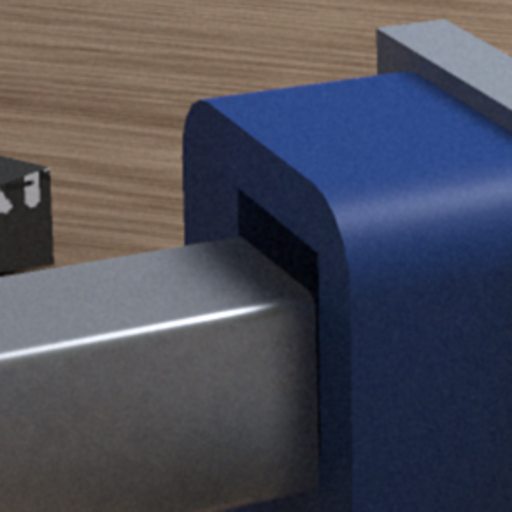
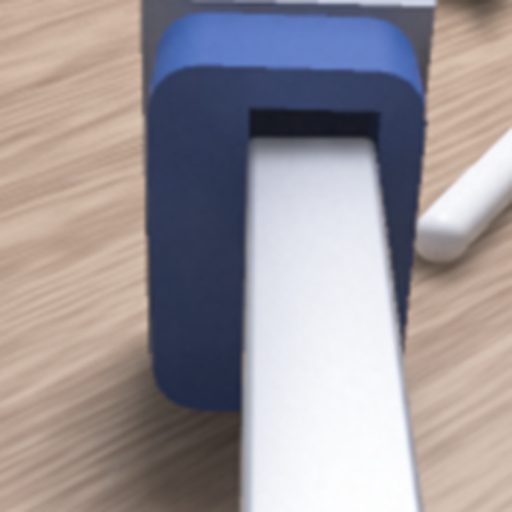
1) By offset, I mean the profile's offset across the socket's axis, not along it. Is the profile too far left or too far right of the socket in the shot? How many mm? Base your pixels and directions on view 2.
Left, 0.6 mm
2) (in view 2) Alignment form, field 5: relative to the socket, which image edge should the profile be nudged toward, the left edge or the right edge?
Right edge
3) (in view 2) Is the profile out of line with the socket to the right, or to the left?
left
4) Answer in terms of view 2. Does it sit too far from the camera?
Yes.
